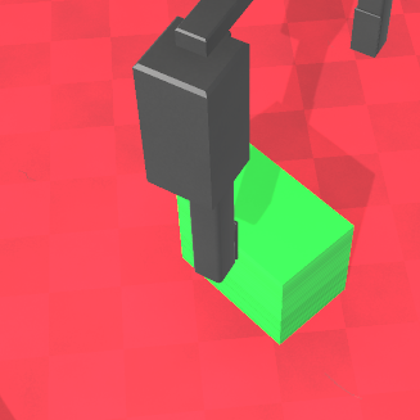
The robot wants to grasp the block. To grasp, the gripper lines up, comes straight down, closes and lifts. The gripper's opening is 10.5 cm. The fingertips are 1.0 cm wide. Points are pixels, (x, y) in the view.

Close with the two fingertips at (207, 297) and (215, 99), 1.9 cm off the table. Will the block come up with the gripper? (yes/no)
no
